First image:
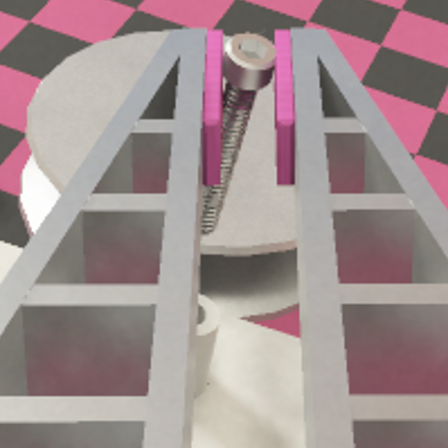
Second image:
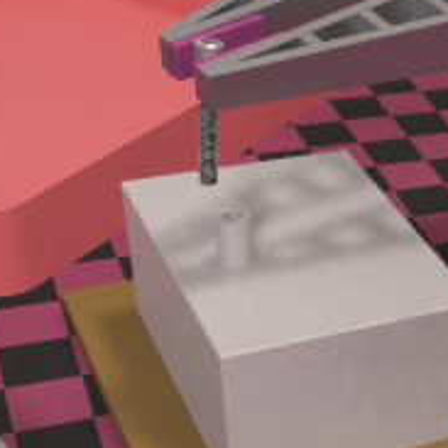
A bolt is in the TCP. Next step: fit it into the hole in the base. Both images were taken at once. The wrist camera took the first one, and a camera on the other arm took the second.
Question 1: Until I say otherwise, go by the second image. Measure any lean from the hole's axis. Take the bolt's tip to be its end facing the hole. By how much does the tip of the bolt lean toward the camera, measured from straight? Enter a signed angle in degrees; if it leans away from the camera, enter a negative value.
6.8°

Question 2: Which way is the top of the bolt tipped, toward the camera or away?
away

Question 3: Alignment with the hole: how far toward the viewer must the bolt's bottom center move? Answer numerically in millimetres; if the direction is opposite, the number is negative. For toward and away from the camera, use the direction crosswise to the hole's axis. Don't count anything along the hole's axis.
-3

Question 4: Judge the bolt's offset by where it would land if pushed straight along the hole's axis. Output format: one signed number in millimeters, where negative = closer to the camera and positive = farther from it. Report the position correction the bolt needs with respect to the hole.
3

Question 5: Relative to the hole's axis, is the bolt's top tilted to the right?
yes

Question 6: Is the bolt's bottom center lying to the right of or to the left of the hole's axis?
left

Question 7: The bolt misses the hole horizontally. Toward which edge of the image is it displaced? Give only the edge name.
left
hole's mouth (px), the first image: (190, 313)
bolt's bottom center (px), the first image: (201, 225)
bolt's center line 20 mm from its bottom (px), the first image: (233, 114)
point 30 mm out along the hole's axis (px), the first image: (225, 125)
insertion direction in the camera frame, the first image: [-0.16, 0.85, 0.50]
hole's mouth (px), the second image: (232, 216)
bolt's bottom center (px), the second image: (208, 183)
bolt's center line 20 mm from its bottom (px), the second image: (208, 92)
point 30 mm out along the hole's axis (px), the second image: (223, 90)
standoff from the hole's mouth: 10 mm
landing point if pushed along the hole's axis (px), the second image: (211, 223)
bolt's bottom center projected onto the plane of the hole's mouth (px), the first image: (190, 284)

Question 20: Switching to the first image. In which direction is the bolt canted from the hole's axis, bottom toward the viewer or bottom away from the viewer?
away

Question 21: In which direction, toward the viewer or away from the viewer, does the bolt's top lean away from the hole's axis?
toward
